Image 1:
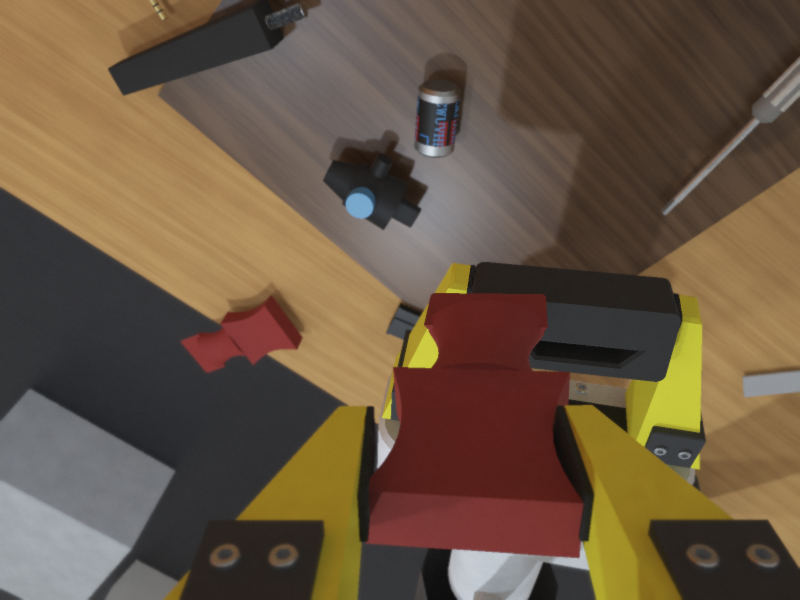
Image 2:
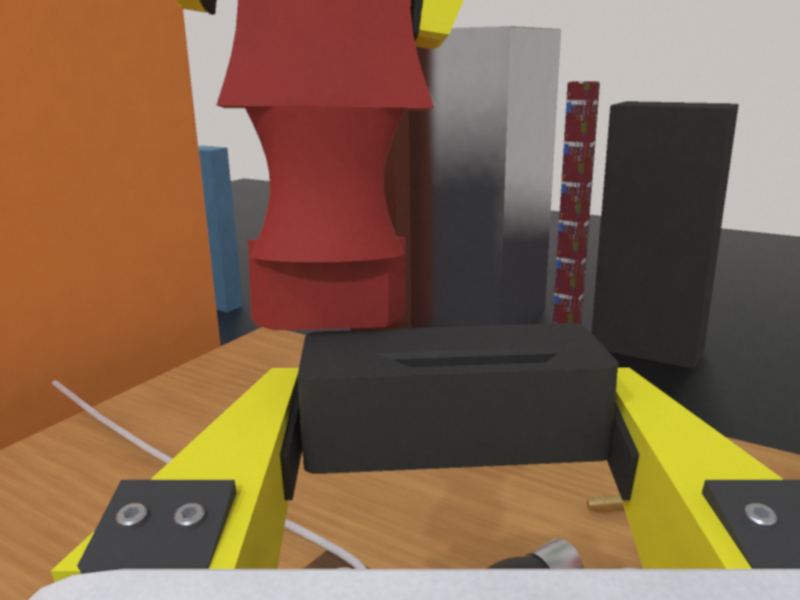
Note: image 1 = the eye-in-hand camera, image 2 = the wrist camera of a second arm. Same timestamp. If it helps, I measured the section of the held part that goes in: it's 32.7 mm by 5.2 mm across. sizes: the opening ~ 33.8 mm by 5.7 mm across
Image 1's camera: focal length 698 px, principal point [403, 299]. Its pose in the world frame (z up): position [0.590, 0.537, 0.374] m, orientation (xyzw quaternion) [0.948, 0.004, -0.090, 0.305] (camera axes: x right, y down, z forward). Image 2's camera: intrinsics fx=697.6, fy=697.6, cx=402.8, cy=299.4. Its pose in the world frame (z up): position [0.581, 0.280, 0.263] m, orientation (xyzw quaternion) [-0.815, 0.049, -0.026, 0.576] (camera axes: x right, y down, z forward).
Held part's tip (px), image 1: [487, 300]
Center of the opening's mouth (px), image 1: [578, 354]
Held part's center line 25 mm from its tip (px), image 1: [483, 348]
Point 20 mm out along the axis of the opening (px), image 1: [581, 398]
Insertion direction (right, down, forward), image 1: [0.17, -0.55, 0.82]
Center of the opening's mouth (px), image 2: [475, 357]
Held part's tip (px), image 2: [330, 325]
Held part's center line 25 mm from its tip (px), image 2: [327, 206]
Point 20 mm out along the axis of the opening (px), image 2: [477, 255]
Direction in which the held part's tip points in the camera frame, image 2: [-0.01, 0.97, 0.23]
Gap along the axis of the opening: 1.5 mm
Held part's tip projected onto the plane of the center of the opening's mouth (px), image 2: [330, 332]
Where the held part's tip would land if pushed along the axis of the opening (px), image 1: [488, 298]
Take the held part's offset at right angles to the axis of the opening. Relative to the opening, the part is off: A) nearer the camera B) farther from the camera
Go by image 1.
A
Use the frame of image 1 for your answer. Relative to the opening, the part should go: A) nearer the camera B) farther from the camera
B
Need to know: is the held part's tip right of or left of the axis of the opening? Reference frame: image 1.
Left
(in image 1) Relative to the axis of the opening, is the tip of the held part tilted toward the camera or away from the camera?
Away
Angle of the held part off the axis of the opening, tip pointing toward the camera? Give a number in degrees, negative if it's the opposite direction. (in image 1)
-4
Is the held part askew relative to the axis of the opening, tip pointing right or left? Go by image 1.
Left
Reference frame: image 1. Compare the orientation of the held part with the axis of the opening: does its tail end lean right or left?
Right
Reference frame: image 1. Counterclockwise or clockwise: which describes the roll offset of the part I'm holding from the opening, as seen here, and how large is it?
Counterclockwise, 5°.
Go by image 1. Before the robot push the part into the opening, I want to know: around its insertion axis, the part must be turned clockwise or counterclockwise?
Clockwise
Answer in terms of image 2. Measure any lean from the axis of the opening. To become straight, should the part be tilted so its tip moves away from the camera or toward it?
It should be tilted so its tip moves away from the camera.
